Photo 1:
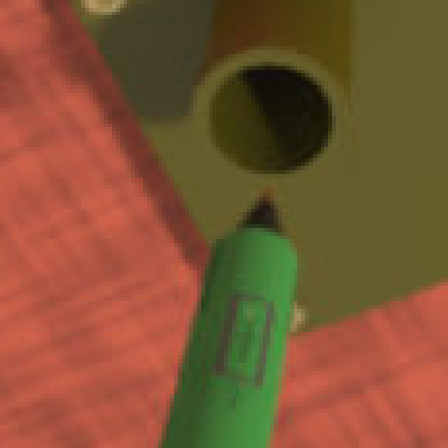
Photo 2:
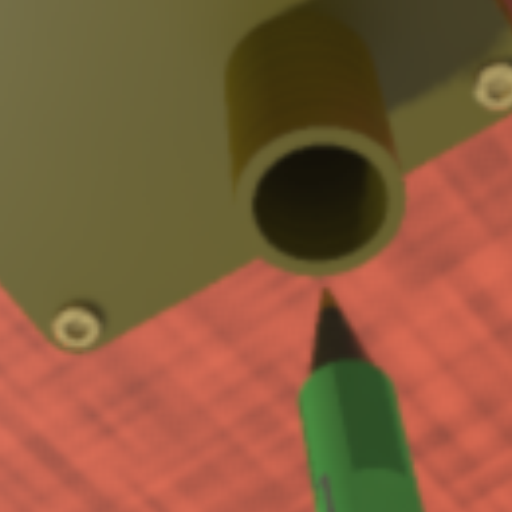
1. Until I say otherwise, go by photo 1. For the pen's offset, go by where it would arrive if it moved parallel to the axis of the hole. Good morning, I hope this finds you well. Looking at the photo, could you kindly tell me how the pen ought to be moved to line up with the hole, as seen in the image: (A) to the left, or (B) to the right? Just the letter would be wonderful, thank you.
A
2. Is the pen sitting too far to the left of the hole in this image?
No
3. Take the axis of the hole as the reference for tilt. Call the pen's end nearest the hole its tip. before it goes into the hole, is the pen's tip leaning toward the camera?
no
